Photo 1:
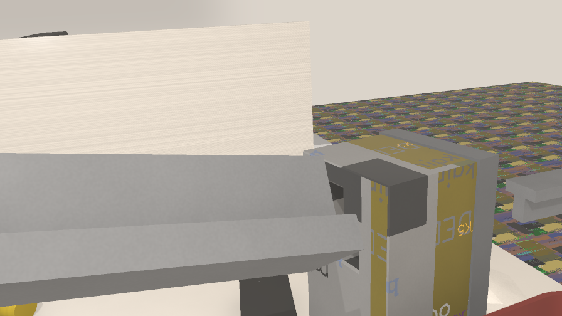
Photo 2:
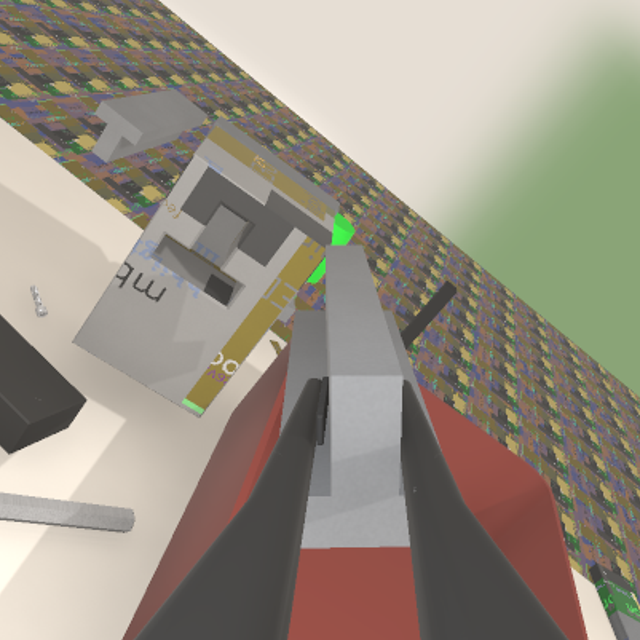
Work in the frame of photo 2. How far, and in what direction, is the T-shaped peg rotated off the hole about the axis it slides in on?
36.1 degrees counterclockwise
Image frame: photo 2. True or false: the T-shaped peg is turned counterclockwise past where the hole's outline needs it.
True
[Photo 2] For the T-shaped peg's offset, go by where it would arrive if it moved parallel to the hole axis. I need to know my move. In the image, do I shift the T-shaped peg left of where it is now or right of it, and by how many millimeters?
Left of it, 46.5 mm
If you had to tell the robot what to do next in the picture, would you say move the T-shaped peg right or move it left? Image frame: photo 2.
I'd say move it left.
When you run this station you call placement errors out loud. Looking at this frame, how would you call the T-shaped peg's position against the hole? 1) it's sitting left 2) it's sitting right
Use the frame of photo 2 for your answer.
2
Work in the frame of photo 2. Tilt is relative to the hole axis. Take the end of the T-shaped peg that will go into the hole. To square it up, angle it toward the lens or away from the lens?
Toward the lens
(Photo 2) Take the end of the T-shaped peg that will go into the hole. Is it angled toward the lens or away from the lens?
Away from the lens
